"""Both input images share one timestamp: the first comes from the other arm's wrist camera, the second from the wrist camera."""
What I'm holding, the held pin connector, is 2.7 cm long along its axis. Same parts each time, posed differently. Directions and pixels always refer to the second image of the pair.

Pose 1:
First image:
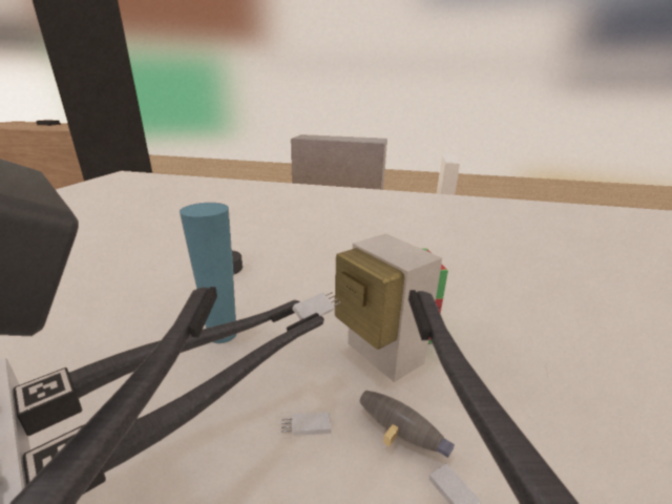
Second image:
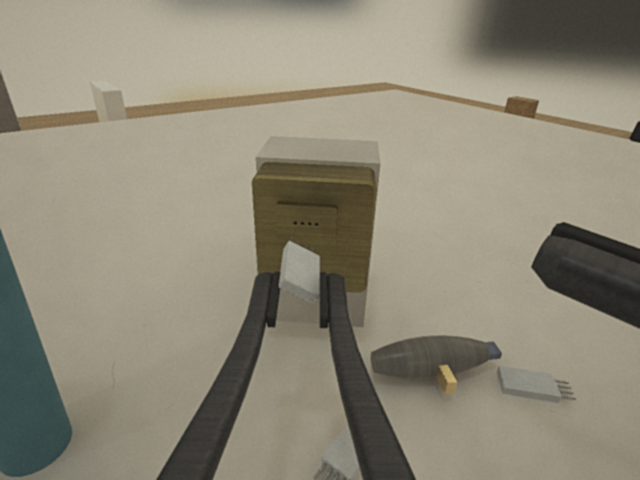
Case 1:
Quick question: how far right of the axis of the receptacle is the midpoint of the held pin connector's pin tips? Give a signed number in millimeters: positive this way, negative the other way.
0.4

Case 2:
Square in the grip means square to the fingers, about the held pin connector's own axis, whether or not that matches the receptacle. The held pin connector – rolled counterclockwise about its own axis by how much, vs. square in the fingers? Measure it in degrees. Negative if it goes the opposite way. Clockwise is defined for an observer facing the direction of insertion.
-29

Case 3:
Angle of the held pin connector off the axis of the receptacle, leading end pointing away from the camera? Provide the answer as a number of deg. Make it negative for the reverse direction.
1

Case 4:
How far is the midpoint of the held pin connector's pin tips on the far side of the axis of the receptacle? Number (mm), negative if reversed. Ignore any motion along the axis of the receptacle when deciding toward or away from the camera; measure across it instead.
1.3

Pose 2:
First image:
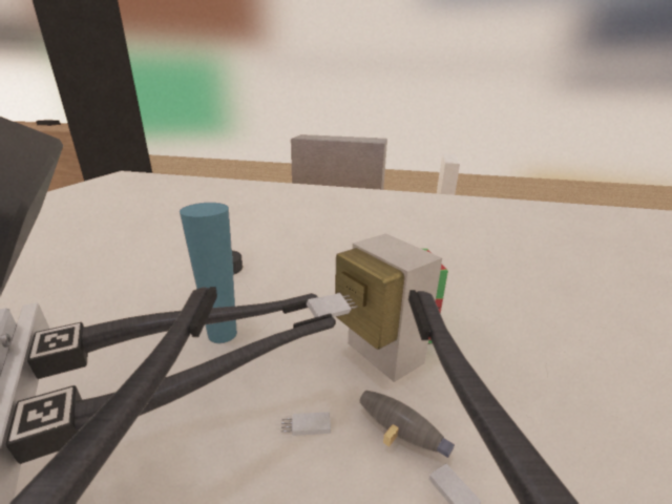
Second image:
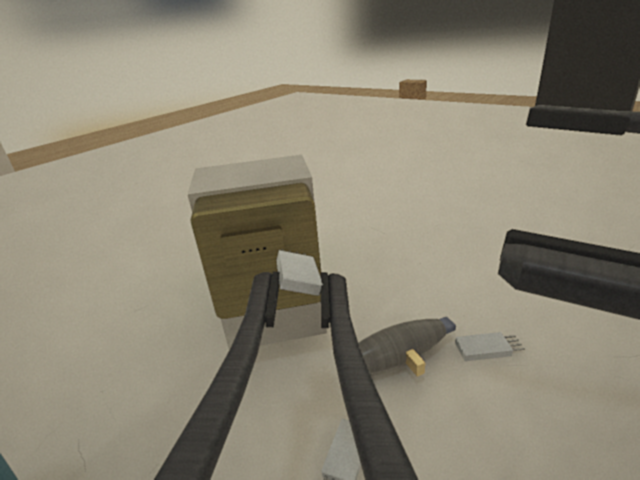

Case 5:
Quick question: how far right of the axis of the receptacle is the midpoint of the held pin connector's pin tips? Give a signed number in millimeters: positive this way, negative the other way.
13.2

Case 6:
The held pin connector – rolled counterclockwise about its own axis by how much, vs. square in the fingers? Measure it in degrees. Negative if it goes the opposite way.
-14

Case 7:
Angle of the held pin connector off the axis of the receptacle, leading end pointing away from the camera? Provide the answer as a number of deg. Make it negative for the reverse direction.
9

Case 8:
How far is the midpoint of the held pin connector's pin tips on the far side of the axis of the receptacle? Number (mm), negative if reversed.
-3.0

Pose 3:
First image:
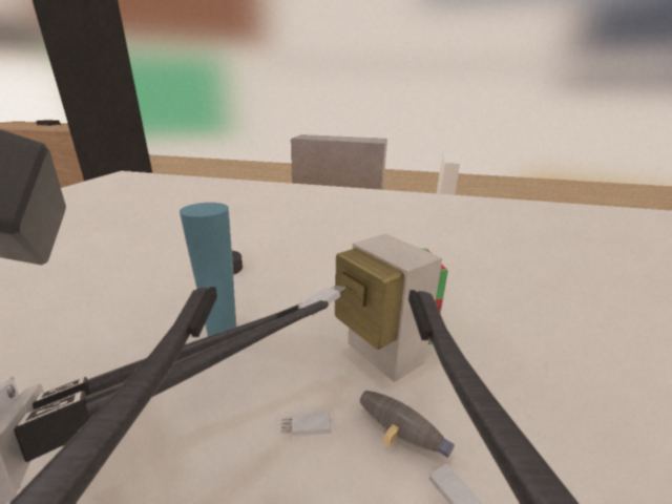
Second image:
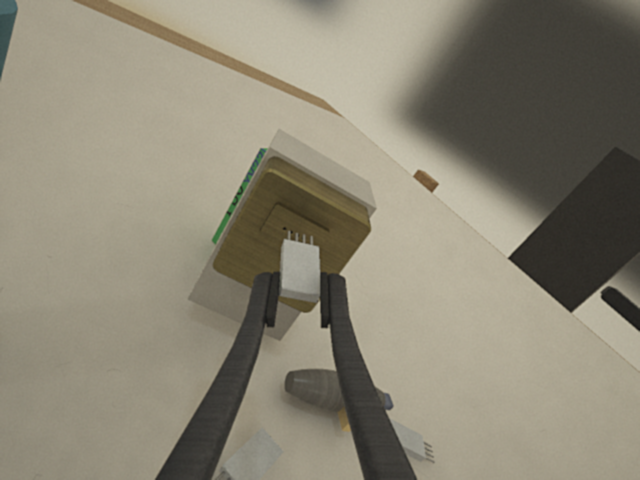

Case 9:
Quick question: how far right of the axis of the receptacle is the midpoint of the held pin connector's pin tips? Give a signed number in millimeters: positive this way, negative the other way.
2.1

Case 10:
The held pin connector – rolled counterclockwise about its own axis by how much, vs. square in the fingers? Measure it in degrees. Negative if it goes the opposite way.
-17

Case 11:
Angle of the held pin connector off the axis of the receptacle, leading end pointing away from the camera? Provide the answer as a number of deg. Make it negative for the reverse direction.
-11

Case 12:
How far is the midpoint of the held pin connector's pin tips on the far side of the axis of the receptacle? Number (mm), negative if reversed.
-4.6

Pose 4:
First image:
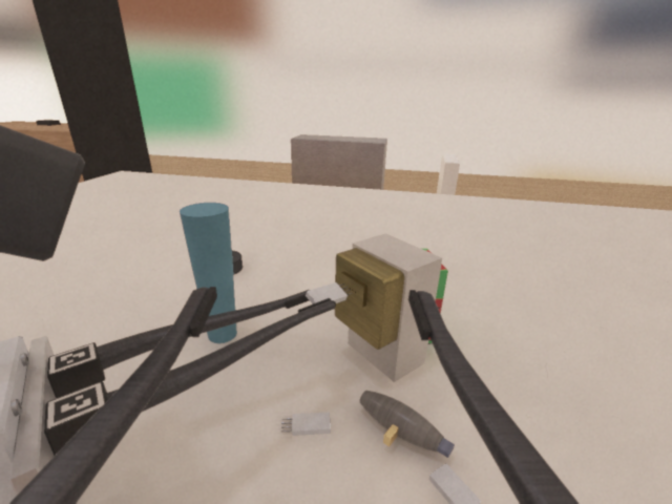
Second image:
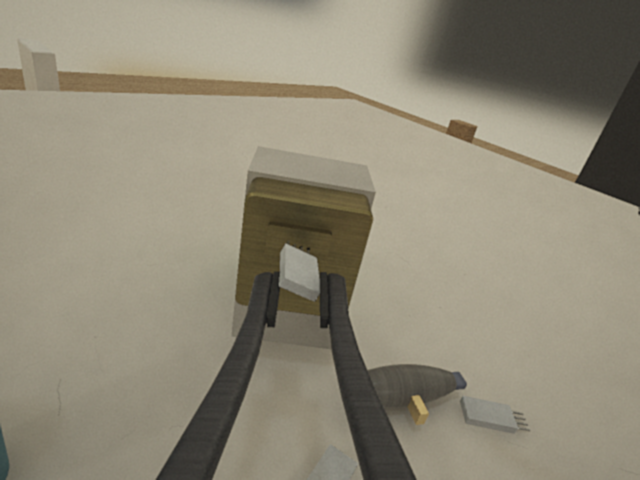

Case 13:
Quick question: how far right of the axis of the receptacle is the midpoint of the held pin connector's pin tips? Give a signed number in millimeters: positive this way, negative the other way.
0.3

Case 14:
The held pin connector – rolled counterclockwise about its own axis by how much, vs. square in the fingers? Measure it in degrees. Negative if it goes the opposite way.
-28

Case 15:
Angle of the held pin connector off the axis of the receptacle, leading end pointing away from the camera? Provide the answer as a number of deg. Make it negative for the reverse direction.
5

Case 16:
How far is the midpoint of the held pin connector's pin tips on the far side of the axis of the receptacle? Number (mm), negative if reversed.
-1.5

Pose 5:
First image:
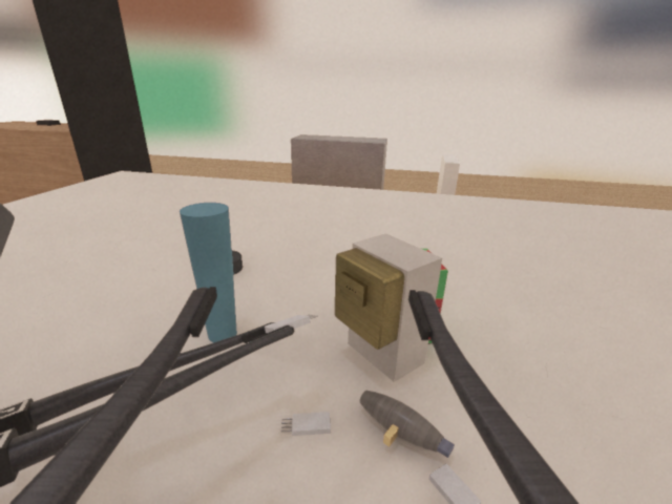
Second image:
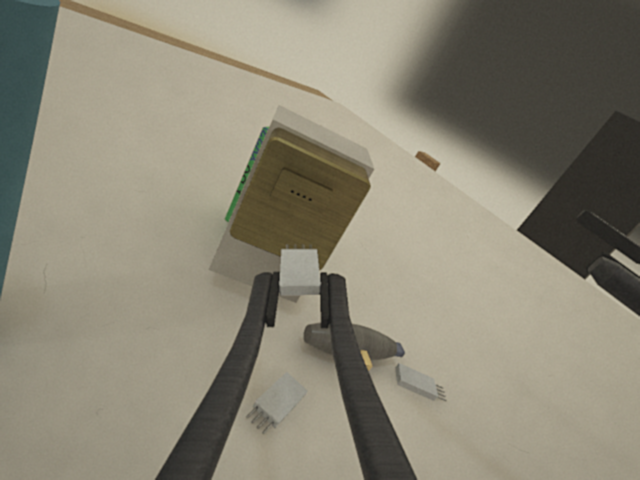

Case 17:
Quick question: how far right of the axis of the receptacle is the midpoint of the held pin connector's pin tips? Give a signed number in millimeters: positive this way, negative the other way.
0.6

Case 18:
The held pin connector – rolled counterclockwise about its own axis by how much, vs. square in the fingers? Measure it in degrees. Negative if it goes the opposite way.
0

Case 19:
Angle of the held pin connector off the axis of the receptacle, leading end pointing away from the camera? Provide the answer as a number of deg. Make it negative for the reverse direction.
3

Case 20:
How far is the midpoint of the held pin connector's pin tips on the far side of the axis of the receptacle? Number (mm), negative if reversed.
5.8
